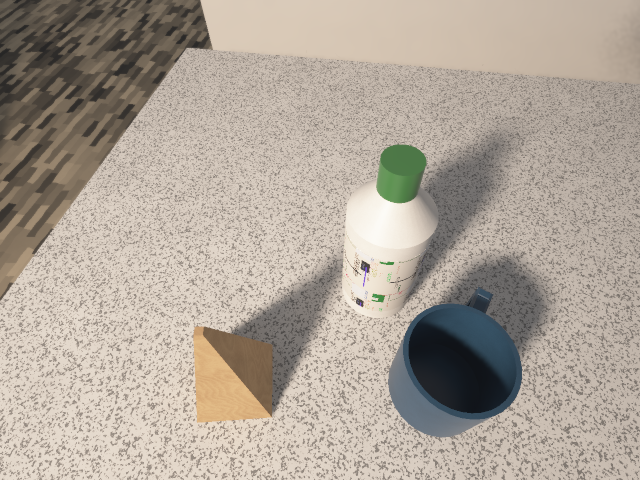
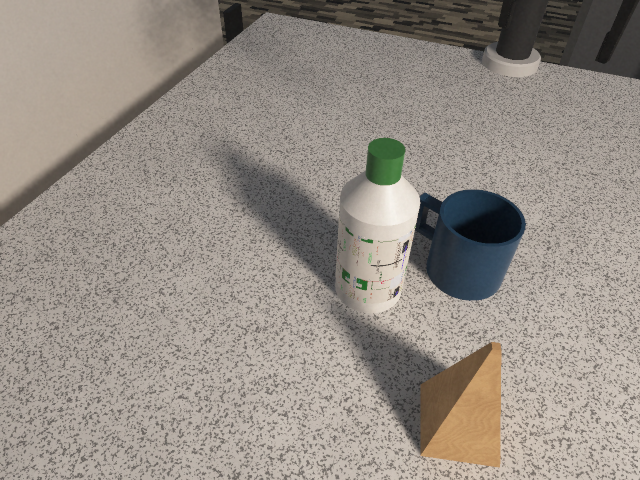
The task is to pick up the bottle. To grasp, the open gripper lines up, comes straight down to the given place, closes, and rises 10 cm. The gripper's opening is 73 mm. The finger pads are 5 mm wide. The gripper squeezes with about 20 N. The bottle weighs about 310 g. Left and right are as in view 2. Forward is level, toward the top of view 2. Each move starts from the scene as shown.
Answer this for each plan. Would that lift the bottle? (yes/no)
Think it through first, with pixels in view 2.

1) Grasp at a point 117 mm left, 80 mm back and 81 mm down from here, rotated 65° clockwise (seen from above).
Open fingertips: (381, 220) and (406, 163)
Their height above the table: 136 mm
Way in: clear.
The fingers overlap it by 28 mm from their tips.
They meet a corner or a slope.
That's too steep for friction to hold.
Answer: no

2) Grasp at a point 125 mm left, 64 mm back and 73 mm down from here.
Open fingertips: (350, 148) and (422, 191)
Their height above the table: 145 mm
Way in: clear.
The fingers overlap it by 19 mm from their tips.
Width at the pads: 27 mm
Once gripped, the pads press on it head-on.
Weight: about 310 g
Center of mass: (374, 238), 1 mm horizontally from the middle of where it's gripped
The pads can hold that.
Answer: yes
